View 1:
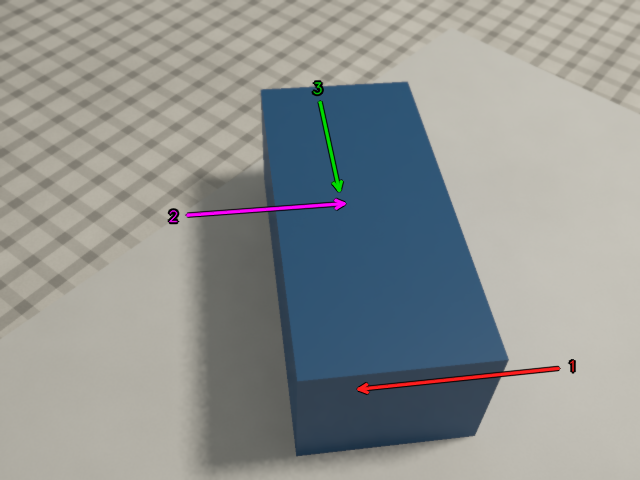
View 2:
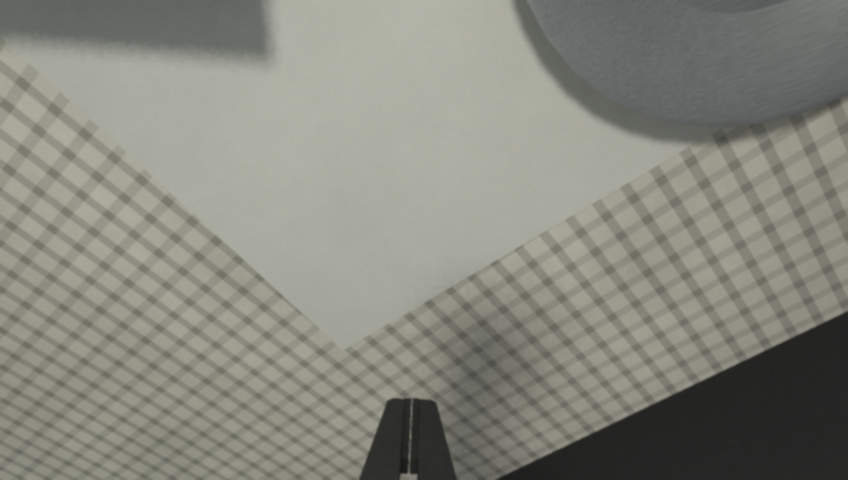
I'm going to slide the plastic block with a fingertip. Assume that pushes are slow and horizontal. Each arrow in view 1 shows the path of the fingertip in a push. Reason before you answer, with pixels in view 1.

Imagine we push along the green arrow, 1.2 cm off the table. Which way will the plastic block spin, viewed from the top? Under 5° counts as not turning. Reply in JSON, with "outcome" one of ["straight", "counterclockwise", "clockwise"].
Center of mass: (358, 247)
Path: (320, 102) to (339, 190)
The line of the push goes through the center of mass.
That leaves almost no lever to turn it.
Answer: {"outcome": "straight"}
